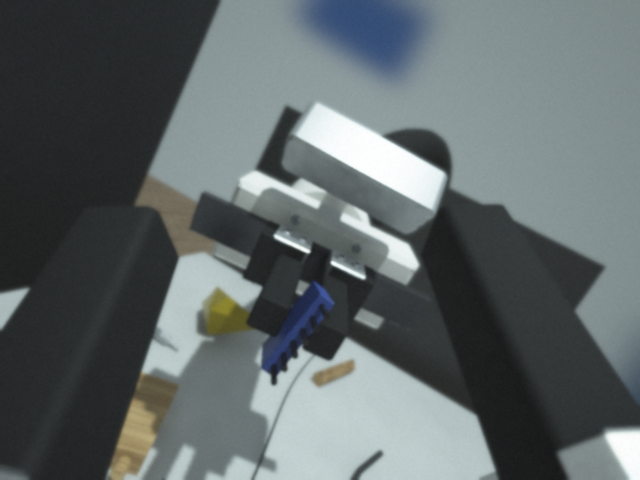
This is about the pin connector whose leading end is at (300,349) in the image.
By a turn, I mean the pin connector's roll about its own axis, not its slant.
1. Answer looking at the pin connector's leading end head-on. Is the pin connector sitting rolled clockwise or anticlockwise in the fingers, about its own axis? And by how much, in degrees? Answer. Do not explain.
13° clockwise

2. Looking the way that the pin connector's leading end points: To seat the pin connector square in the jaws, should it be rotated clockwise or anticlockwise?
clockwise

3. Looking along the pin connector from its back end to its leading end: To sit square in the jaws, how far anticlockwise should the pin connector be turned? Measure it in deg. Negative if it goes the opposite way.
-13

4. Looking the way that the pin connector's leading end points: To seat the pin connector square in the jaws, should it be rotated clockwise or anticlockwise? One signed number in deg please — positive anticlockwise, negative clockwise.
-13
